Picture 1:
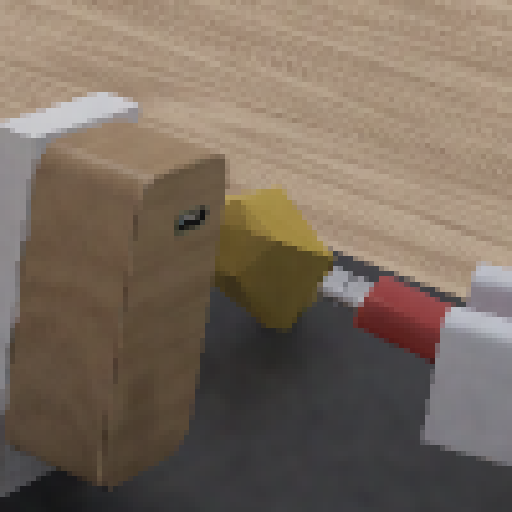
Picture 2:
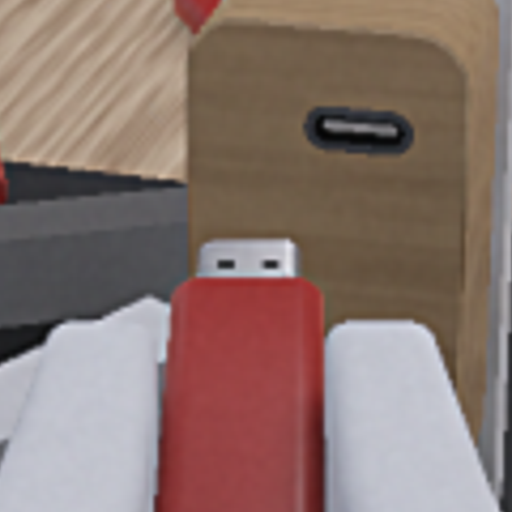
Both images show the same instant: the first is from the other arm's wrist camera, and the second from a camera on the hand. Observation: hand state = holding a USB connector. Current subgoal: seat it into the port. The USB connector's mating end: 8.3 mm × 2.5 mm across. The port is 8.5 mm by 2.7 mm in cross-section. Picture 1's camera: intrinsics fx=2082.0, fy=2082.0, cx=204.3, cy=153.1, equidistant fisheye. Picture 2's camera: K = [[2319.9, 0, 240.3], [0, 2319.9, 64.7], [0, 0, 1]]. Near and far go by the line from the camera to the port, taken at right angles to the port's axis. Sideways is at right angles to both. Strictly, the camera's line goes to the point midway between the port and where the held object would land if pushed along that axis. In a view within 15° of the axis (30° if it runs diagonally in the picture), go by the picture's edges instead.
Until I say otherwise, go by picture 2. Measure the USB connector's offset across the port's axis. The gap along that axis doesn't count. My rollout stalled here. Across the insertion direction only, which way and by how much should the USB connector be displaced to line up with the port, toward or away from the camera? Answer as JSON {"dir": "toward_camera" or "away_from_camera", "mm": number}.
{"dir": "toward_camera", "mm": 2}
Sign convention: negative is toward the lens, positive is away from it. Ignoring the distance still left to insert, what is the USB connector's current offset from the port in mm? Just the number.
2
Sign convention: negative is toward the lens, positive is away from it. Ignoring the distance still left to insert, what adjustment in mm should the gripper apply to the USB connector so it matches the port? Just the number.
-2
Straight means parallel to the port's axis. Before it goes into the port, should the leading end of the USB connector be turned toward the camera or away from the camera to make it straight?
away
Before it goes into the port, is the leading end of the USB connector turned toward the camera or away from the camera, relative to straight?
toward
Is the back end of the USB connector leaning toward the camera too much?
No
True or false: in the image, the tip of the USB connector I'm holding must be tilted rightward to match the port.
True
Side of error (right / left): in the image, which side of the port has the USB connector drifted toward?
Left
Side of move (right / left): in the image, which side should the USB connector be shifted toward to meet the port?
Right
